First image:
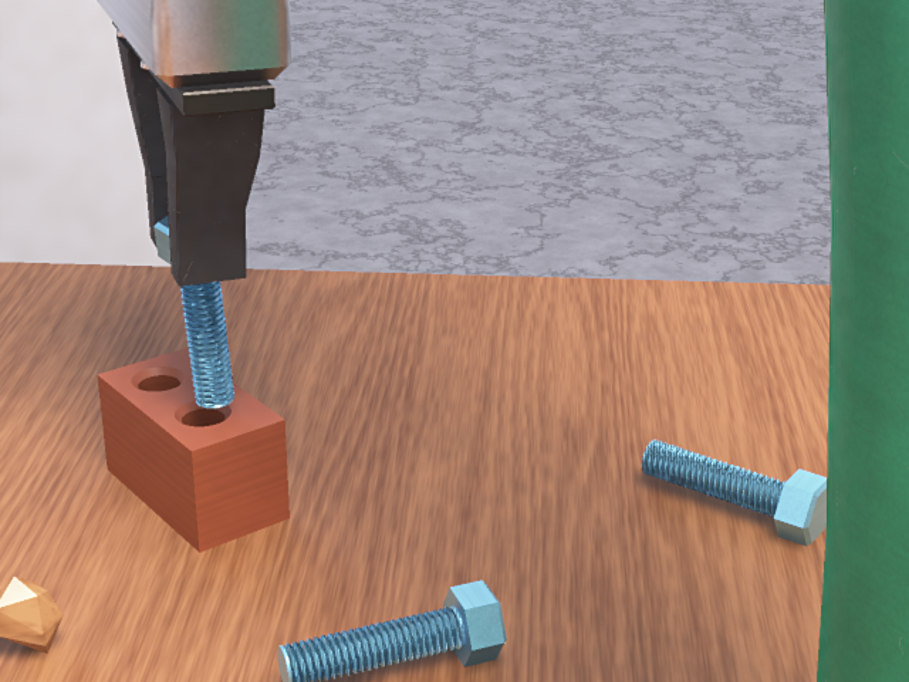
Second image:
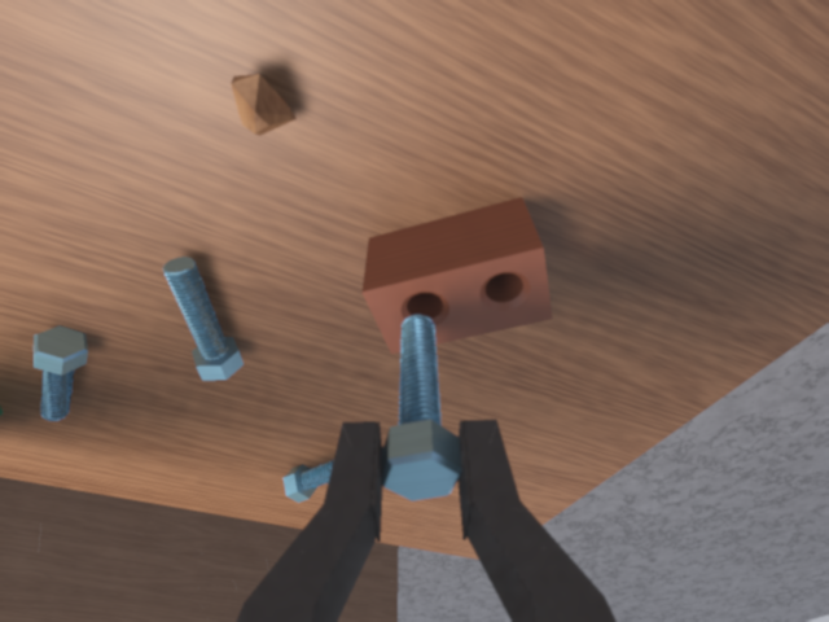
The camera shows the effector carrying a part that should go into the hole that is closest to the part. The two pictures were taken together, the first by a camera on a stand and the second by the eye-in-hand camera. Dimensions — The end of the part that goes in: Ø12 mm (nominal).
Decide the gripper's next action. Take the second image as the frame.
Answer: Tilt the part's tail end 3 degrees away from the viewer, pivoting on its tip. Shift the part 2.7 mm to the right and 3.4 mm toward the viewer. Then guide it straight in.
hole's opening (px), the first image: [202, 413]
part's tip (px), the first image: [215, 399]
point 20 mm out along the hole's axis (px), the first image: [198, 353]
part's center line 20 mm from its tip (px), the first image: [207, 340]
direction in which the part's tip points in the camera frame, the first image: [0.04, 0.89, 0.46]
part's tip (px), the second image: [418, 327]
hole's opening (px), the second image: [425, 310]
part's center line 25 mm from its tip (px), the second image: [419, 380]
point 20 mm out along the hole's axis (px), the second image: [427, 351]
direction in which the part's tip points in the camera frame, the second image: [-0.01, -0.61, 0.79]
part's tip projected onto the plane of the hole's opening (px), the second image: [417, 317]
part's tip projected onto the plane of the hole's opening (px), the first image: [216, 415]
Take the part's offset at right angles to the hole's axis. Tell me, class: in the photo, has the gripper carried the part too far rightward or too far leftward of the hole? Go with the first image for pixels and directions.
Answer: It has carried it too far rightward.
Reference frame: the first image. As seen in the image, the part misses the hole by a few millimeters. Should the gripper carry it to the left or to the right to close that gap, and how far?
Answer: To the left, 3.9 mm
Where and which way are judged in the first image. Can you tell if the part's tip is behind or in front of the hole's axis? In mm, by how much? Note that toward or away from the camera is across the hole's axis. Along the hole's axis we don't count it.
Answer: 1.9 mm in front
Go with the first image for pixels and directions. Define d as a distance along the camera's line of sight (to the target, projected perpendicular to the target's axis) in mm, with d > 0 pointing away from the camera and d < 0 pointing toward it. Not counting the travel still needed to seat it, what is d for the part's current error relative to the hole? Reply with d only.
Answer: -1.9
